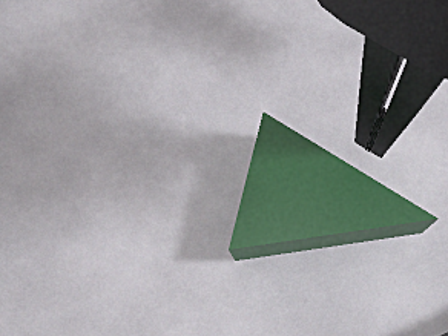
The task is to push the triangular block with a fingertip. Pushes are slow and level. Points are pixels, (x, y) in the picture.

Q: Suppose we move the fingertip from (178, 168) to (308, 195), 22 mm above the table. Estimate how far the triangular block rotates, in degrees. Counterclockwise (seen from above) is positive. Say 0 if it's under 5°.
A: 0

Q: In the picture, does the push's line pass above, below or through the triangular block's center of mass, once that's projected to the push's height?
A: Through it

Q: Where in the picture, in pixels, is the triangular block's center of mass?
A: (308, 200)
